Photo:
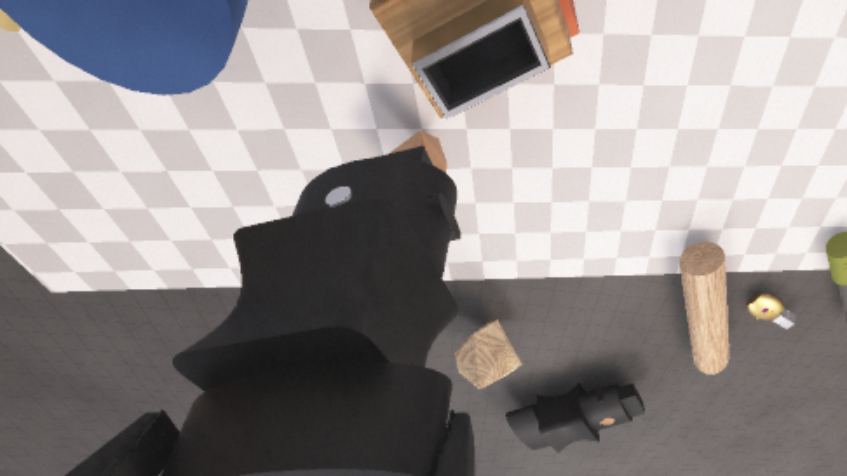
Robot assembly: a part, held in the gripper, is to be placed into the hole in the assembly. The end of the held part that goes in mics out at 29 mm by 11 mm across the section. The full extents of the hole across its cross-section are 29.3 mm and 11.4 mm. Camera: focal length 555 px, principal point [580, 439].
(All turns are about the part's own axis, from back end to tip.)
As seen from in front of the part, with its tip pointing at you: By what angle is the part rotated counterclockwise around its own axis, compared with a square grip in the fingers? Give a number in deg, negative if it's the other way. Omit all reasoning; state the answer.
-13

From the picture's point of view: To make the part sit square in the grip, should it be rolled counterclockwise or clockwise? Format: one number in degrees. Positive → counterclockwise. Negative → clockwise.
-13

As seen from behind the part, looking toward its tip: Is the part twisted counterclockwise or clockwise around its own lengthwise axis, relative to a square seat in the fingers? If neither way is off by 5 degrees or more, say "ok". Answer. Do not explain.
counterclockwise

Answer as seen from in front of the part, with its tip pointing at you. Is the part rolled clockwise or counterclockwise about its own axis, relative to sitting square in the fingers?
clockwise
